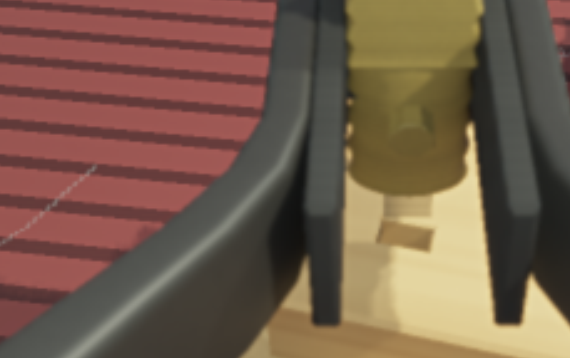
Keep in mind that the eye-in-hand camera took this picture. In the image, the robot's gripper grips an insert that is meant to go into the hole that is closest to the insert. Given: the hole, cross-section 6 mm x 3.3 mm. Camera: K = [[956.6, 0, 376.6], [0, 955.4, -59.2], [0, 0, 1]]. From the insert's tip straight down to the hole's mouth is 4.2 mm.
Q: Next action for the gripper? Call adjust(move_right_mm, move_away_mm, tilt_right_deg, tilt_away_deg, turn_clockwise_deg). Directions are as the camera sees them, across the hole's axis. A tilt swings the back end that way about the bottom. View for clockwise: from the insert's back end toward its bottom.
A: adjust(-0.2, 0.0, 0, 0, 13)
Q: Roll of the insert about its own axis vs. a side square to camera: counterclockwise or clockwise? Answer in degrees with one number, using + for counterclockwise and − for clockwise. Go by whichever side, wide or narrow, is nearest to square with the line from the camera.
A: 2.7
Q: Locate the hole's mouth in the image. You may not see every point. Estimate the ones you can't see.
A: [404, 233]
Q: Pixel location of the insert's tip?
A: [407, 208]
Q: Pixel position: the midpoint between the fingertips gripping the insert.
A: [409, 33]
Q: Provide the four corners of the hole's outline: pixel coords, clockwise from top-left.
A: [381, 217], [433, 227], [428, 251], [375, 240]
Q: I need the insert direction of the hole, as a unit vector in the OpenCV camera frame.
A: [0.00, 0.82, 0.57]
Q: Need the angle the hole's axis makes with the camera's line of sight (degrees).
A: 37.9°
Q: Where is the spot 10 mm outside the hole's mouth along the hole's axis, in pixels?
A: [406, 172]
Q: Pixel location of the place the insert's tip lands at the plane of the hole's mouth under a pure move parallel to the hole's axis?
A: [406, 234]
